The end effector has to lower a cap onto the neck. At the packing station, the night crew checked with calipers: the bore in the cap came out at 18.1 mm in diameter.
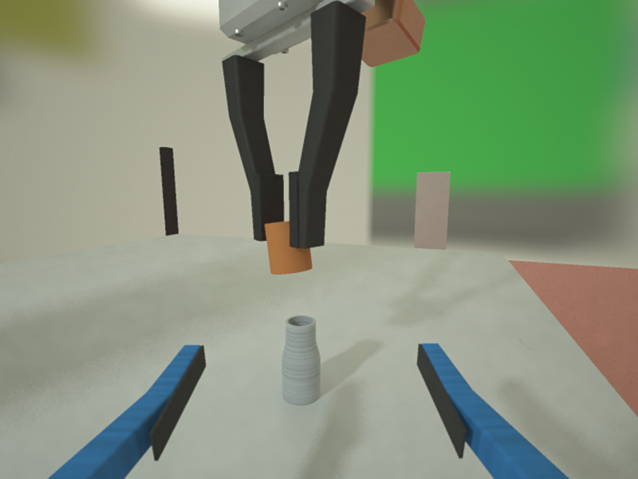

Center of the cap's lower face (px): (291, 270)
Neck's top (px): (300, 320)
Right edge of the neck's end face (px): (315, 320)
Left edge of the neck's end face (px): (285, 321)
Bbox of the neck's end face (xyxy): [285, 315, 315, 327]
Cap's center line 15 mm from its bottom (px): (288, 243)
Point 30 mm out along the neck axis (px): (300, 269)
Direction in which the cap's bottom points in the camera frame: [0.12, 0.99, 0.04]
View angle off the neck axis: 67°
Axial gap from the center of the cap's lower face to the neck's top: 31 mm
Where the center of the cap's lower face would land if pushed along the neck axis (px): (292, 324)
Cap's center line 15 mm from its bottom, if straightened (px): (291, 243)

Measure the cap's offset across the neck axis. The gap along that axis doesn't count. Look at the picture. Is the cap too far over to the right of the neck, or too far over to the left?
left

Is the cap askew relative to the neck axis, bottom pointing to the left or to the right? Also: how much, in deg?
6° right

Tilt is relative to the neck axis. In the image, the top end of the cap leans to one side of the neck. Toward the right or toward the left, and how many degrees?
Toward the left, 6°

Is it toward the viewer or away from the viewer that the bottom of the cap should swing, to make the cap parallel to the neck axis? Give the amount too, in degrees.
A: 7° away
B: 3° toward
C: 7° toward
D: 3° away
A

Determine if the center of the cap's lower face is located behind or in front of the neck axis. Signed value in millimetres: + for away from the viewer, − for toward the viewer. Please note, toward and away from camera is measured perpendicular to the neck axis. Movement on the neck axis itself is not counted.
-4

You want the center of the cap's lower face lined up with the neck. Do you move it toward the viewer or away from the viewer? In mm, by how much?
4 mm away
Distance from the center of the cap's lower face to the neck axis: 6 mm
